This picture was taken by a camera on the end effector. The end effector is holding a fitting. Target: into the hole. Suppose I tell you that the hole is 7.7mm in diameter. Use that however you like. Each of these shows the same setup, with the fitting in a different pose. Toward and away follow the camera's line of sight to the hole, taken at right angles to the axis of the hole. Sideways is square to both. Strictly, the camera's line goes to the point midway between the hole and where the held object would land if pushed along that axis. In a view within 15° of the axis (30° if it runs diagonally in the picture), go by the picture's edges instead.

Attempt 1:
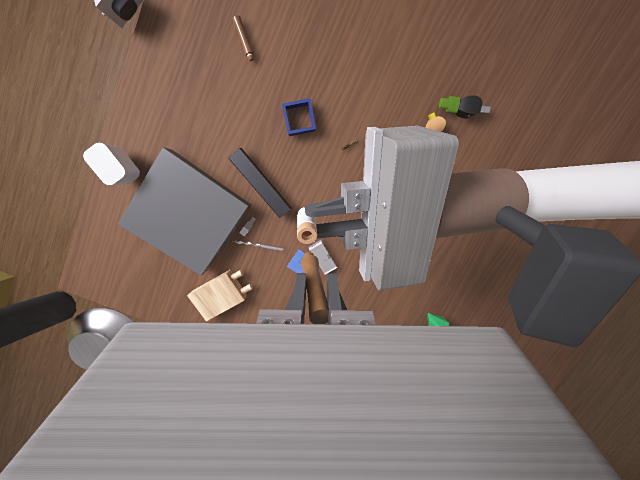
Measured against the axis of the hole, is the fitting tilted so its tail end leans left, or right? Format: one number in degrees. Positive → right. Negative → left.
6
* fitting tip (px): (308, 255)
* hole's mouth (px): (307, 235)
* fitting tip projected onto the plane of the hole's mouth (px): (307, 236)
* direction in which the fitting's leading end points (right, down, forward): [-0.16, -0.54, 0.82]

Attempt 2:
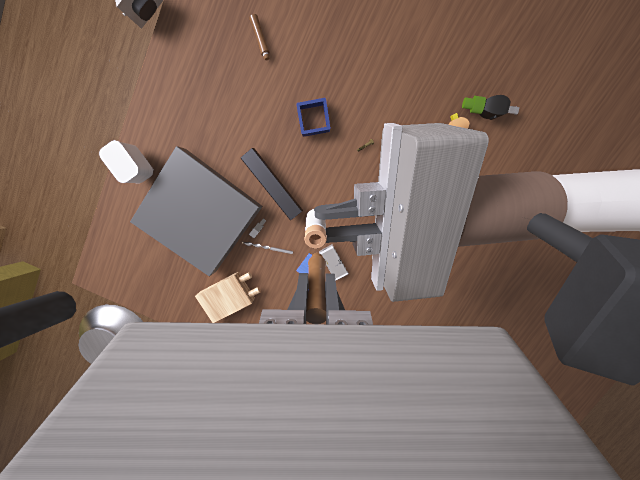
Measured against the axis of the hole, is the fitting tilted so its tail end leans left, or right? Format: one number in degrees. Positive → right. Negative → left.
0
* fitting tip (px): (317, 256)
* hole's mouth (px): (315, 239)
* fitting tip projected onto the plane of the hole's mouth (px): (317, 247)
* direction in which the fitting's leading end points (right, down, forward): [0.00, -0.52, 0.86]

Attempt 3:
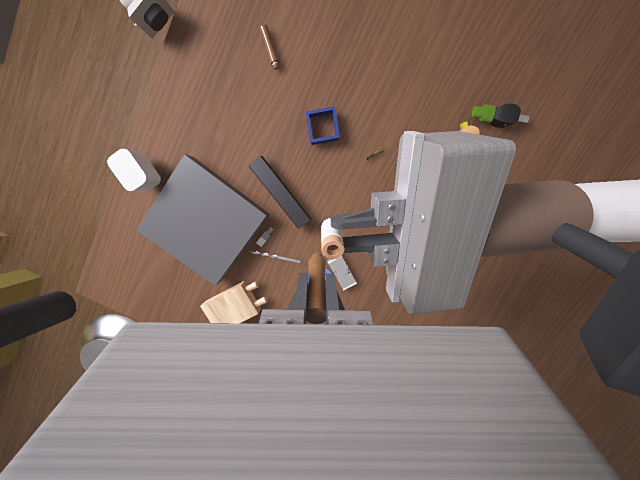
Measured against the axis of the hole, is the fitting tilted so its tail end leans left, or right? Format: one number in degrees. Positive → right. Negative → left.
0
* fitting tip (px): (317, 256)
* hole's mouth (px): (333, 250)
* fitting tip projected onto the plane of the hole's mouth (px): (317, 254)
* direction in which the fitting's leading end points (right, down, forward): [0.00, -0.52, 0.86]

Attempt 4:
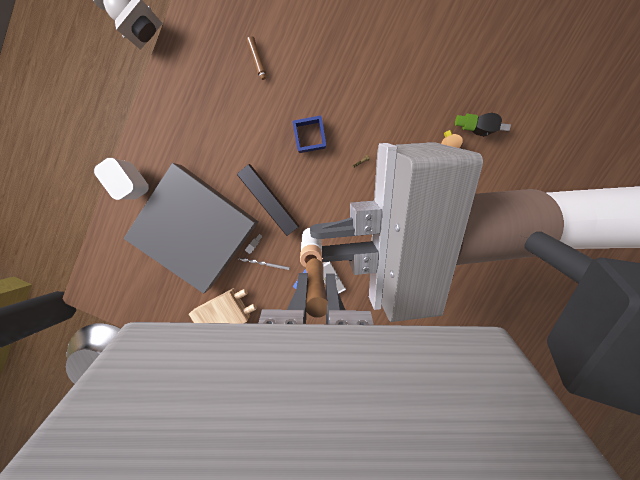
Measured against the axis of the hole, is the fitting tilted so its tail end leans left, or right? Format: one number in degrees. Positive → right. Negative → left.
2
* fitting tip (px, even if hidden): (314, 262)
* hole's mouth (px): (311, 259)
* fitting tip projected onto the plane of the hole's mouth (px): (314, 261)
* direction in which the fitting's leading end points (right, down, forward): [-0.05, -0.33, 0.94]

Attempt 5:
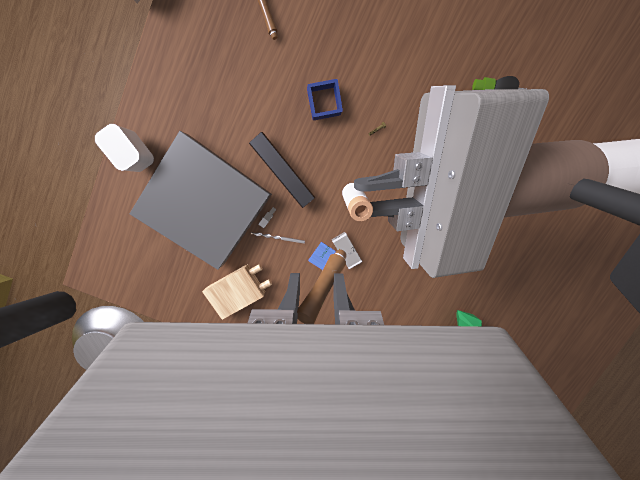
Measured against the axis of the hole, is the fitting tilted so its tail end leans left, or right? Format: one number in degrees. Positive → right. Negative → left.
-33
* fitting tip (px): (341, 253)
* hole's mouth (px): (361, 211)
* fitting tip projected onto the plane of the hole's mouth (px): (339, 241)
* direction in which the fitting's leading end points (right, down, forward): [0.44, -0.63, 0.64]
